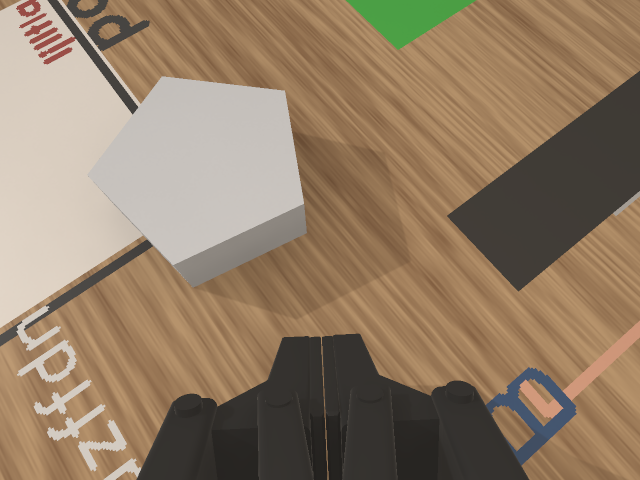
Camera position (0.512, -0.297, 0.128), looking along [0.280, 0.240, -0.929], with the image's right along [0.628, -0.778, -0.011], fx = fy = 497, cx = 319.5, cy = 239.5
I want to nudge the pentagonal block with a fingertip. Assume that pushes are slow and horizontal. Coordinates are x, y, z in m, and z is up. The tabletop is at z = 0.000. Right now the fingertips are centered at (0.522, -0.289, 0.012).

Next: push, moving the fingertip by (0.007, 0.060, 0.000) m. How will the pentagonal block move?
It slides, and turns clockwise by about 40° (seen from above).
